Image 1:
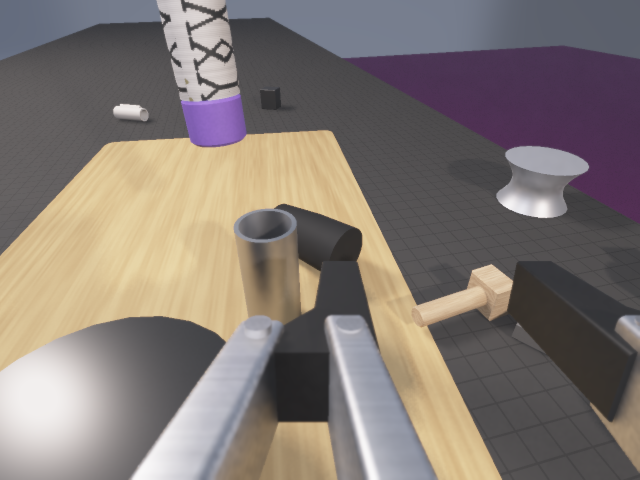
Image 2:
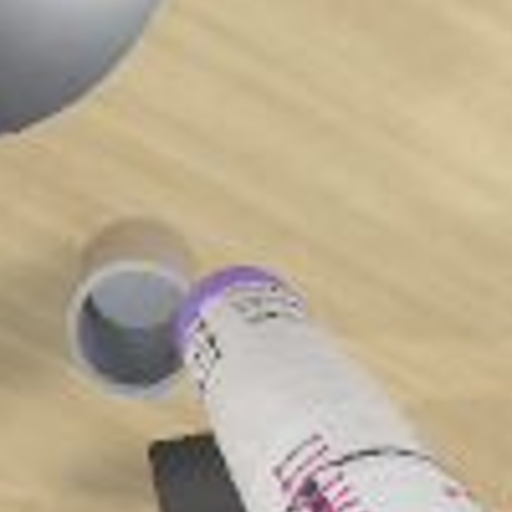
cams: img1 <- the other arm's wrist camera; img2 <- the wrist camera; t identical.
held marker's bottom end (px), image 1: (219, 139)
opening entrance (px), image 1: (265, 224)
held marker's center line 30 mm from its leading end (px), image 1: (198, 36)
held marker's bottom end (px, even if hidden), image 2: (239, 328)
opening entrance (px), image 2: (136, 329)
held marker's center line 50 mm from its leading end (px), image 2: (300, 424)
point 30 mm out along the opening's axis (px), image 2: (133, 374)
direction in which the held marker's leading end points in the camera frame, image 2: [0.00, -0.35, 0.94]
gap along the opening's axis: 27.7 mm
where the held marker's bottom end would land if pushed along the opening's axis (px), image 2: (230, 291)
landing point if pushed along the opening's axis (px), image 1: (231, 212)
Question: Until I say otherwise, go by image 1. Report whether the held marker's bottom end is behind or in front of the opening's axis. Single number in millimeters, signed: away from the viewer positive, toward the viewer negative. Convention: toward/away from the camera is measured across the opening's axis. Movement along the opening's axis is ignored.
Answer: 11.1
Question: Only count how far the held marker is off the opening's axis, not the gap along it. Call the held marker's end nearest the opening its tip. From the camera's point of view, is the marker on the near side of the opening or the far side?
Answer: The far side.
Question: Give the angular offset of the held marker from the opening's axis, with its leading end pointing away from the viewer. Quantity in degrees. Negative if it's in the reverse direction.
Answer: -4
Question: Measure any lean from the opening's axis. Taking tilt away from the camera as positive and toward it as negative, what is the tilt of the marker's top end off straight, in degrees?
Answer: +4°
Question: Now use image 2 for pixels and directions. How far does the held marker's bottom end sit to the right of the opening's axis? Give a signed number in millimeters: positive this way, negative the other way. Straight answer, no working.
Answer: 14.5
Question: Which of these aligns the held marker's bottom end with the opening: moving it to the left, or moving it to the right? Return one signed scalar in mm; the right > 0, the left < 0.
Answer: -14.5
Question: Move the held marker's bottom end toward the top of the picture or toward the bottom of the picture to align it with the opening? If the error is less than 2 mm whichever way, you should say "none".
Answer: down
